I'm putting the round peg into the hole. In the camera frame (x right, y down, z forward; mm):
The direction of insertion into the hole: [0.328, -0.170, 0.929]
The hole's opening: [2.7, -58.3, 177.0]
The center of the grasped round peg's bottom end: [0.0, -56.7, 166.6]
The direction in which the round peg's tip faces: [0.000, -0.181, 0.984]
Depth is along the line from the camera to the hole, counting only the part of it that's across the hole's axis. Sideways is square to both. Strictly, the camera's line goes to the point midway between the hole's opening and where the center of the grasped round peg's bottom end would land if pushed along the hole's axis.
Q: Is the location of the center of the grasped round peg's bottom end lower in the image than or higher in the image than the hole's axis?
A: Higher

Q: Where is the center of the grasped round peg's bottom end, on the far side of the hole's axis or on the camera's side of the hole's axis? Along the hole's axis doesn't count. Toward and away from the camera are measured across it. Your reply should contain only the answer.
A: Camera's side

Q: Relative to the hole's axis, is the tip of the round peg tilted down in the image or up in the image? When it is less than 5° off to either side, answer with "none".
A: Down

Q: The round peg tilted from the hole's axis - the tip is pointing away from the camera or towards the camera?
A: Away
